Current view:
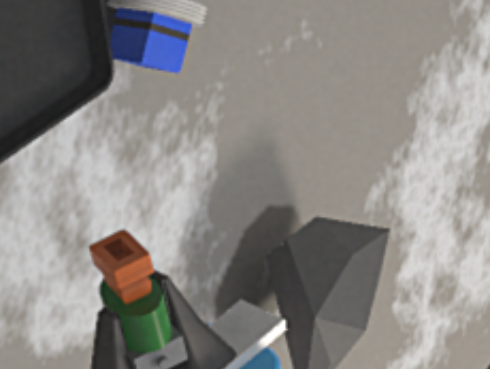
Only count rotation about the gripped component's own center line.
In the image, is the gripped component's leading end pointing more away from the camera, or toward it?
toward
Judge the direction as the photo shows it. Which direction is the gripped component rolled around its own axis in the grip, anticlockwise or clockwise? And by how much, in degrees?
18° clockwise
